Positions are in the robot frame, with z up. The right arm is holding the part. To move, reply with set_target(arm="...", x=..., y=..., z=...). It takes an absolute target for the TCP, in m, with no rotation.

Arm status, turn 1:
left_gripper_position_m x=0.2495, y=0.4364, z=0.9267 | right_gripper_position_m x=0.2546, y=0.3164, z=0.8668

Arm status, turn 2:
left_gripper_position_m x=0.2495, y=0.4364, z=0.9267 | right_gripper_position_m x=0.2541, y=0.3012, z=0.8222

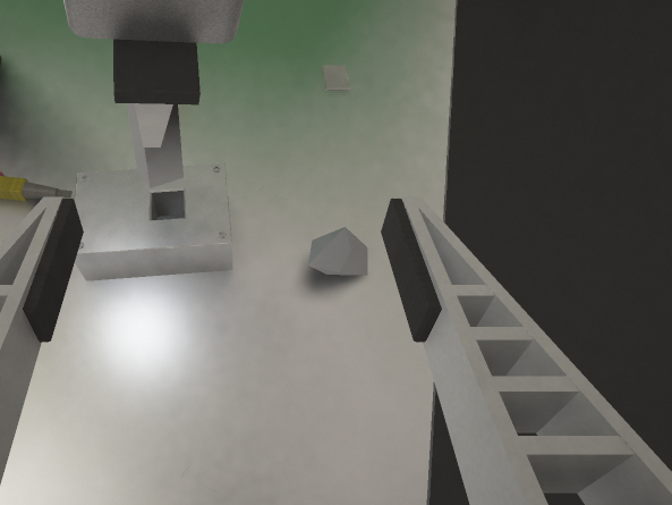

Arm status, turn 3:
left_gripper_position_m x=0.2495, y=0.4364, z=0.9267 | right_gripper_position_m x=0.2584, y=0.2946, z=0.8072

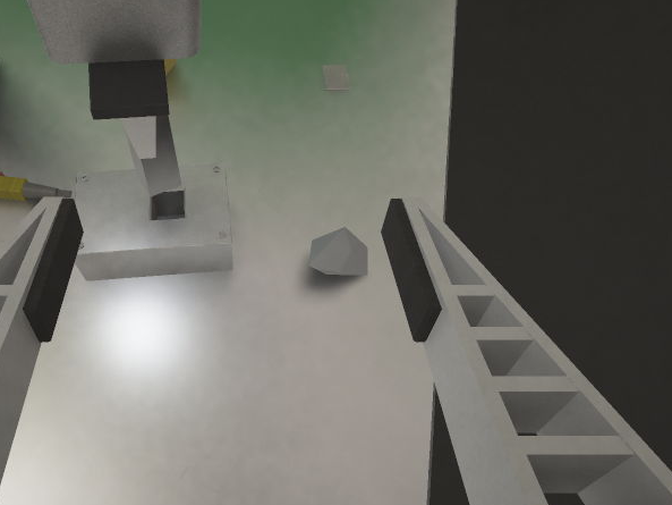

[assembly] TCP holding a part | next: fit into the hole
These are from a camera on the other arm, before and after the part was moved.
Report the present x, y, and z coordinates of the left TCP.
x=0.2495, y=0.4364, z=0.9267
